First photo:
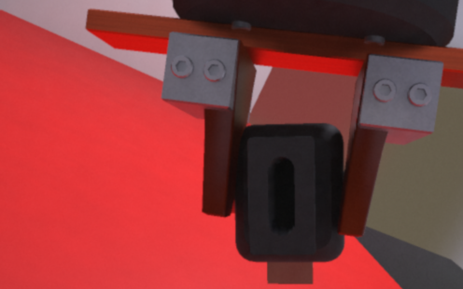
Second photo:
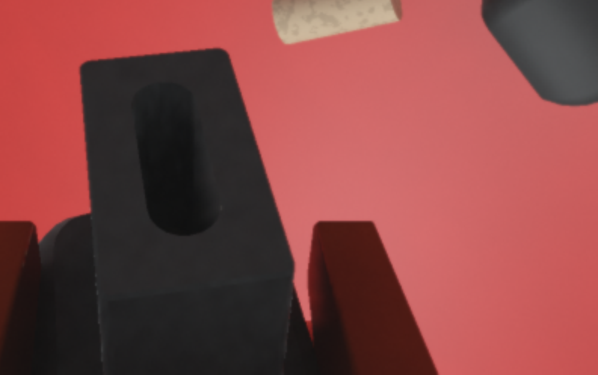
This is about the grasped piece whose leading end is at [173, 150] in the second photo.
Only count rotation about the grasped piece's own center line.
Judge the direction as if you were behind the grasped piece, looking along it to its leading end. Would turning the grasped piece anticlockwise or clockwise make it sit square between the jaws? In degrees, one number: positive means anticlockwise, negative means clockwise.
+9

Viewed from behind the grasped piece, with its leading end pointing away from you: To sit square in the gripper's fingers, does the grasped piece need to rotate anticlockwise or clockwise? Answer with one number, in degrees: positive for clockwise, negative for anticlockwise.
-9
